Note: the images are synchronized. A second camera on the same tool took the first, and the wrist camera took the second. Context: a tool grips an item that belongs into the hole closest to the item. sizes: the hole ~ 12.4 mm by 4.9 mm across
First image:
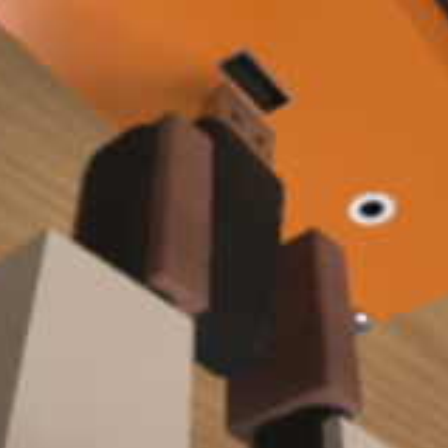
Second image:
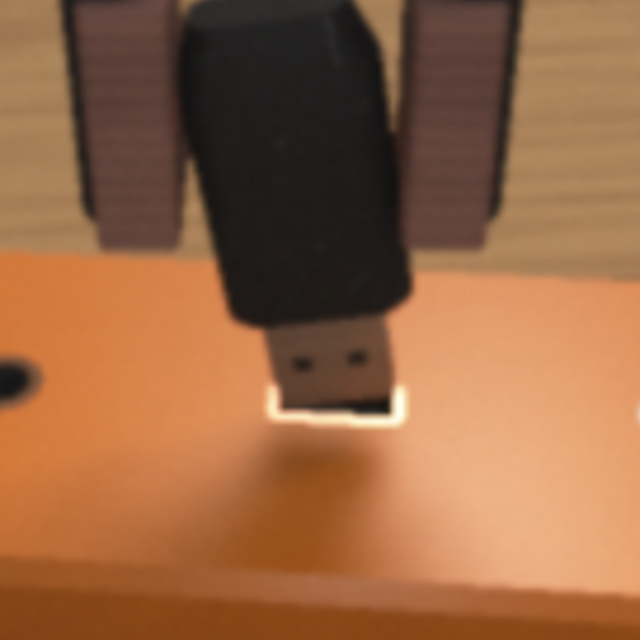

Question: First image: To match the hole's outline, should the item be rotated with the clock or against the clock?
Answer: with
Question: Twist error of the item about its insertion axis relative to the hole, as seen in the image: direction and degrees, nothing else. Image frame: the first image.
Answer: counterclockwise 4°
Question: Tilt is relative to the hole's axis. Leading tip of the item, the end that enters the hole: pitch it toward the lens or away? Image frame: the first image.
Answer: Toward the lens
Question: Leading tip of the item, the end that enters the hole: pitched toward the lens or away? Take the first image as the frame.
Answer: Away
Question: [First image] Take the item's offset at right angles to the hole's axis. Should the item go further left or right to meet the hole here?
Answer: right
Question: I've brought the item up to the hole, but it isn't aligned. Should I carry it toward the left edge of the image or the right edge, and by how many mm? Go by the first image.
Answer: The right edge, 2 mm
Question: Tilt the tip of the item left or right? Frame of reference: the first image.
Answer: Left
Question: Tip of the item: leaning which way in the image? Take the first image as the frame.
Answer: Right
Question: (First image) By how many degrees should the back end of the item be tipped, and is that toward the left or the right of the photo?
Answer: 5°, toward the right.
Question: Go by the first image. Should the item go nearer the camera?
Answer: Yes
